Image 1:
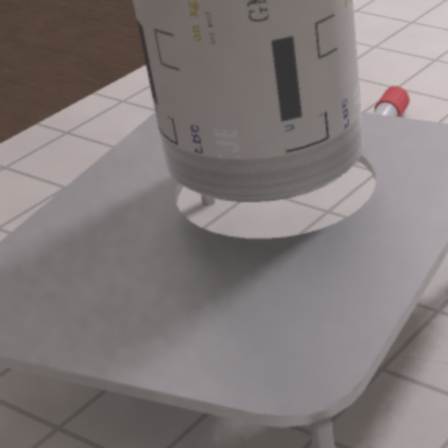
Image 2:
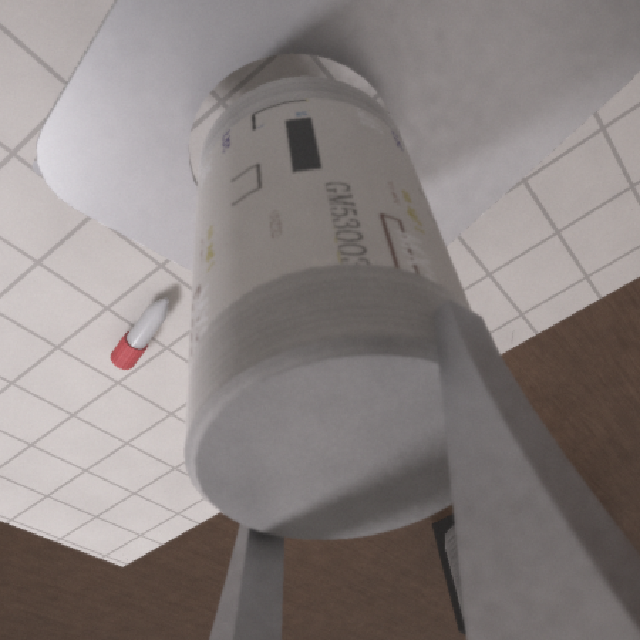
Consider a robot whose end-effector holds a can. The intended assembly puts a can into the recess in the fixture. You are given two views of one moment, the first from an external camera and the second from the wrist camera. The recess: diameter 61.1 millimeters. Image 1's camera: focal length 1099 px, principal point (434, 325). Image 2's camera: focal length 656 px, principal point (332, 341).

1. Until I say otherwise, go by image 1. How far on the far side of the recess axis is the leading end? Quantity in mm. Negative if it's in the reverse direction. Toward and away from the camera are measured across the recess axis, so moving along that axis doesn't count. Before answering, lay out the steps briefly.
Image 1: leading end at (266, 155), recess at (276, 184)
Image 2: leading end at (303, 176), recess at (294, 158)
Let g be the gap along the axis, d the offset away from image 1's camera, and s the offset to the right in image 1
s ≈ -1.9 mm
In image 1 it looks 8.9 mm out along the axis: 0.87 g + 0.49 d = 8.9
In image 2 it looks 5.1 mm out along the axis: 0.49 g + 0.84 d - 0.25 s = 5.1
Solving: g = 10.6 mm, d = -0.7 mm
Answer: -0.7
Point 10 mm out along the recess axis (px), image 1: (272, 155)
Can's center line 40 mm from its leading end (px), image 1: (248, 26)
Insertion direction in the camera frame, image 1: [0.03, 0.79, 0.61]
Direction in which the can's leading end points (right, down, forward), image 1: [0.03, 0.79, 0.61]
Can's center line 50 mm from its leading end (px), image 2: (322, 289)
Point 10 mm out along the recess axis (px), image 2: (296, 176)
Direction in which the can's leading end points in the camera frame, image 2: [-0.12, -0.70, 0.71]
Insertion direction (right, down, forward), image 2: [-0.12, -0.70, 0.71]
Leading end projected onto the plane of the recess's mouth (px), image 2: (300, 157)
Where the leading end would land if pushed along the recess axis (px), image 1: (270, 186)
